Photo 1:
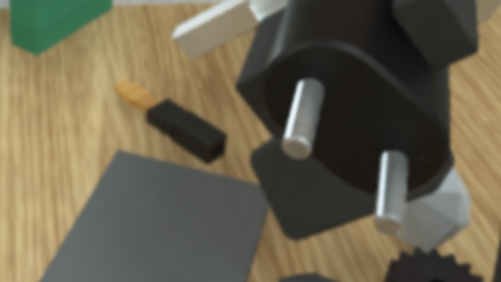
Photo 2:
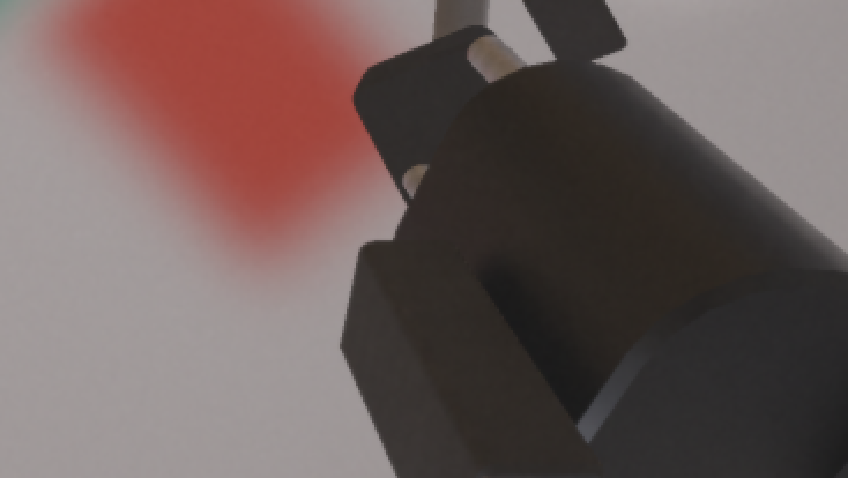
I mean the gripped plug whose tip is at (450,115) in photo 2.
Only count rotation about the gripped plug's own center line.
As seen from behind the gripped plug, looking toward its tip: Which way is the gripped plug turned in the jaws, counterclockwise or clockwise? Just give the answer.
clockwise

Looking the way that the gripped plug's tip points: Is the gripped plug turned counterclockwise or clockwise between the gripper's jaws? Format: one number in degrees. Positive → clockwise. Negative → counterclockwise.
+14

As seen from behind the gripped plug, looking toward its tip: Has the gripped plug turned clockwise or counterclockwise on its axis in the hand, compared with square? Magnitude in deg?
clockwise, 14 degrees
